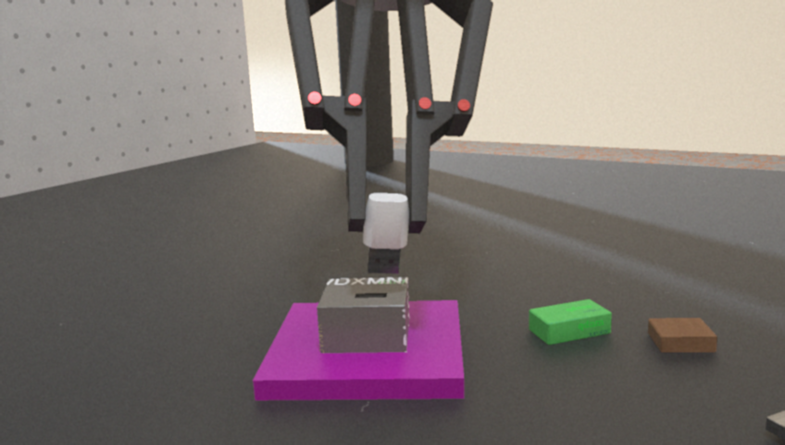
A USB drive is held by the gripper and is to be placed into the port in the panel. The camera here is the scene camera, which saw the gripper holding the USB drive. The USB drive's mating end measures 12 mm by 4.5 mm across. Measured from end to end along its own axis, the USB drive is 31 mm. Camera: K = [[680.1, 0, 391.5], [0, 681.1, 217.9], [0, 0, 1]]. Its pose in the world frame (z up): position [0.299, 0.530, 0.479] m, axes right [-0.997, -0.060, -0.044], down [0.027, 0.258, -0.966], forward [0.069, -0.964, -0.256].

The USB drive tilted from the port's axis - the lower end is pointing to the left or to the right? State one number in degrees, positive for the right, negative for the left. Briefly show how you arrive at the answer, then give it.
Lower end at (383, 271)
30 mm back along its center line: (388, 199)
If it were straight, that would be at (379, 195)
The difference has a component of 8.3 px to the right
At about 2.68 px/mm, that's 8.3 / 2.68 = 3.1 mm
Its upper end leans asin(3.1 / 30) = 6° that way, so its lower end points to the left
Answer: -6
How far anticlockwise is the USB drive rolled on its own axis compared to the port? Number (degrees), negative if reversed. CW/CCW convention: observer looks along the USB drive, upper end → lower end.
+8
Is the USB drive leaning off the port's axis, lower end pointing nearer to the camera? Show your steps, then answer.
Lower end at (383, 271)
30 mm back along its center line: (388, 199)
If it were straight, that would be at (379, 195)
The difference has a component of 3.0 px nearer to the camera
At about 0.61 px/mm, that's 3.0 / 0.61 = 4.9 mm
Its upper end leans asin(4.9 / 30) = 9° that way, so its lower end points further from the camera
Answer: No
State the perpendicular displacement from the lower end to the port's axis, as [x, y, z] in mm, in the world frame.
[5.1, 0.7, 0.0]
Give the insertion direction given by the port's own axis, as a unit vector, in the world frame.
[0.00, 0.00, -1.00]
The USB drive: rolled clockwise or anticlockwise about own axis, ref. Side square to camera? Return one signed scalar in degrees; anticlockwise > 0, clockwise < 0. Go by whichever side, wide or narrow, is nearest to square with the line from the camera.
+5
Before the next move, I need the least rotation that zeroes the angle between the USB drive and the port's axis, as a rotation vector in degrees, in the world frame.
[9, 7, 0]
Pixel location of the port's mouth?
(371, 295)
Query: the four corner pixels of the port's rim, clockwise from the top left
(355, 293), (387, 292), (386, 297), (354, 298)
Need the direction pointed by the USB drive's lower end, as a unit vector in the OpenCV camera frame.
[-0.07, 0.91, 0.41]
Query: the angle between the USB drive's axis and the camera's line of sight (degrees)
61
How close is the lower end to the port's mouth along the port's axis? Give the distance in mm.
9.6 mm
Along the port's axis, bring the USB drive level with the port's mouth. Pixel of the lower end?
(384, 294)
